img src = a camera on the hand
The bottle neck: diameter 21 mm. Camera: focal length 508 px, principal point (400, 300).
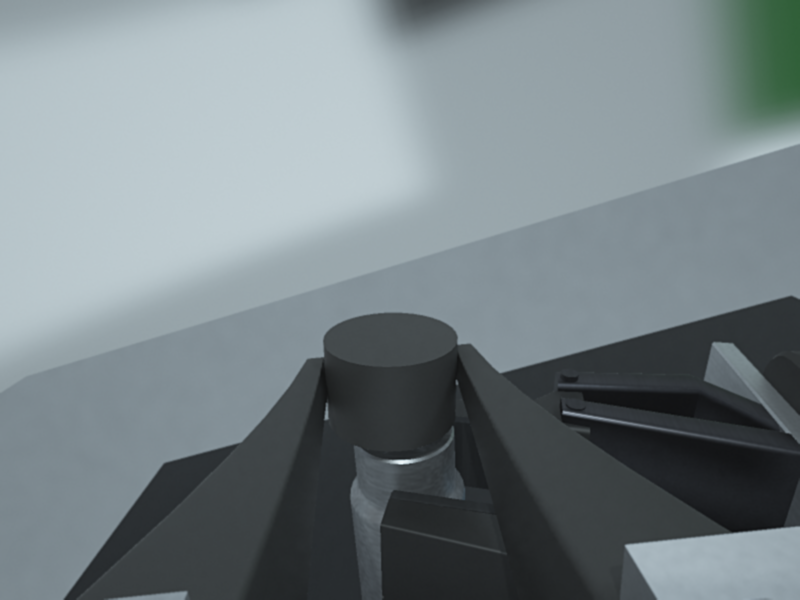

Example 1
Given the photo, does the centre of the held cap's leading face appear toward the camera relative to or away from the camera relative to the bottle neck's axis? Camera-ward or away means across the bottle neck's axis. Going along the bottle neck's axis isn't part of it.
away
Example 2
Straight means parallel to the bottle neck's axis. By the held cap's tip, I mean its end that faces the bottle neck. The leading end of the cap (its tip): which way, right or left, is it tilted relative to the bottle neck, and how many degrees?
Left, 3°
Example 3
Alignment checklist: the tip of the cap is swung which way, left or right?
left
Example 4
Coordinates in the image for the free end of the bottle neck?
(403, 429)
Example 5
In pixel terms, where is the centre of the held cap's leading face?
(392, 413)
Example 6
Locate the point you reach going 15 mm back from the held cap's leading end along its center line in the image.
(390, 348)
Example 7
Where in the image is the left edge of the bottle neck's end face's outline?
(355, 433)
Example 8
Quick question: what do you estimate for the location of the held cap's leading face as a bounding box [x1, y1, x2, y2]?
[328, 383, 455, 452]
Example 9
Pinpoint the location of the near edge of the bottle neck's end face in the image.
(406, 460)
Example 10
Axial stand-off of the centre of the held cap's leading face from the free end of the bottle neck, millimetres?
3.4 mm
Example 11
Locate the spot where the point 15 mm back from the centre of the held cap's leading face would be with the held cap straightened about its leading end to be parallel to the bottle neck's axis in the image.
(387, 348)
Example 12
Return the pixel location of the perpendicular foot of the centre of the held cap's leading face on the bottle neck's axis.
(402, 415)
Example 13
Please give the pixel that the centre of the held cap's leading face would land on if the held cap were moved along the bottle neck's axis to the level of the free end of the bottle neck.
(393, 427)
